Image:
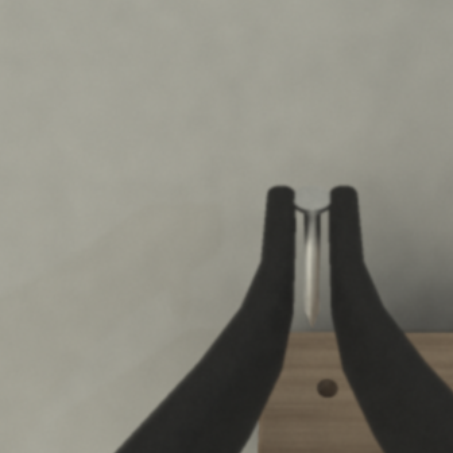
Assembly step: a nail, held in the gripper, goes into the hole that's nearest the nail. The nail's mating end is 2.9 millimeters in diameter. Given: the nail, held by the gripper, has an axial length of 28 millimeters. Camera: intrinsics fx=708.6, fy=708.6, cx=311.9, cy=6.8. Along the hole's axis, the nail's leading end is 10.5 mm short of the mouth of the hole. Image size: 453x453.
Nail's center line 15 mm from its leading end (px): (312, 261)
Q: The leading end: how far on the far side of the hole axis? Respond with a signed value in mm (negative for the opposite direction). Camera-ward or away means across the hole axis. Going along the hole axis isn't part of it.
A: 3.9
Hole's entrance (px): (327, 388)
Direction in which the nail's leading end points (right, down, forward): [0.00, 0.92, 0.38]
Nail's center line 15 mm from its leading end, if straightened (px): (314, 261)
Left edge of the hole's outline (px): (316, 387)
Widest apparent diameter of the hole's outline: 22 px
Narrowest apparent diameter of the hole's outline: 19 px
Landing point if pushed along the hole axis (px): (311, 369)
